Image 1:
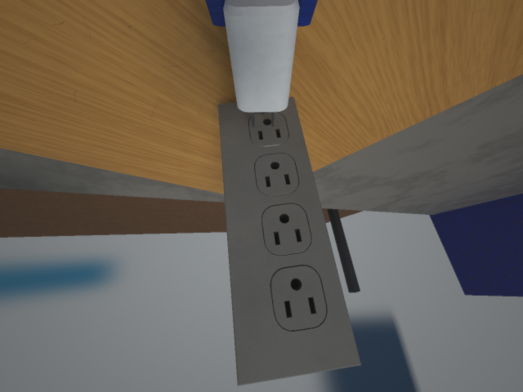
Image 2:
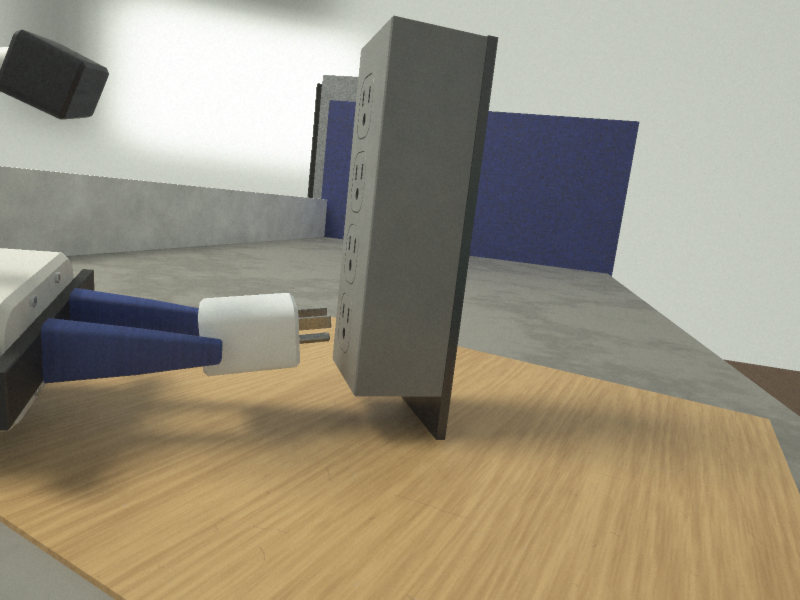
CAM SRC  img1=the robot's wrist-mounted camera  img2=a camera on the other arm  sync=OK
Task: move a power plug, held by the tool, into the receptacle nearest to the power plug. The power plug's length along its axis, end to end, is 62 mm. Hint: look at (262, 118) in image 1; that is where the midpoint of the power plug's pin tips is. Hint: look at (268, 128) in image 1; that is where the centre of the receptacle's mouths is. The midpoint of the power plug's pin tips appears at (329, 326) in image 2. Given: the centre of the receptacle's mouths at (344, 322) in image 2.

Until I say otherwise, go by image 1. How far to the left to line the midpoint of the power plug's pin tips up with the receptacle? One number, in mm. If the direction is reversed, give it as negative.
-4.1
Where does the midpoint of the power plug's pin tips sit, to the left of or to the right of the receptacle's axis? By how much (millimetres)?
Left, 4.1 mm
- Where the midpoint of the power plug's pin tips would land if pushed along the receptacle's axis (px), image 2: (346, 326)
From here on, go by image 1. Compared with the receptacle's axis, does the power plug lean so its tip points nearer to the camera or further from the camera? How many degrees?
Nearer, 7°
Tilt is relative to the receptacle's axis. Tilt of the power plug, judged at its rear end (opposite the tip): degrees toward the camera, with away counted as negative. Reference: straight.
-7°
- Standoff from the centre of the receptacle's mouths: 9.0 mm
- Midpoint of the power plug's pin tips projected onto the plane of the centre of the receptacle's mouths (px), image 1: (262, 127)
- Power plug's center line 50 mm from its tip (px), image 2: (228, 334)
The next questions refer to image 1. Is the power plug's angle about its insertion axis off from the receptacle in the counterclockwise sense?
No.
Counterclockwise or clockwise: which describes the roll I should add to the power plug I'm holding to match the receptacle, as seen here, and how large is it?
Counterclockwise, 8°.
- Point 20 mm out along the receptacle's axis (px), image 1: (269, 106)
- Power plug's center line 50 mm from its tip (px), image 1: (261, 28)
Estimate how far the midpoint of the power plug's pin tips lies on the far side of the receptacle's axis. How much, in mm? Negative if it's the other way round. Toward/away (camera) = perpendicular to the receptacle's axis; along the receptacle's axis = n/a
+0.8
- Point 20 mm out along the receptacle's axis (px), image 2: (307, 321)
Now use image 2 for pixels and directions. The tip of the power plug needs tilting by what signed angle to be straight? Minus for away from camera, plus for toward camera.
-2°
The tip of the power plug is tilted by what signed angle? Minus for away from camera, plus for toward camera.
+2°
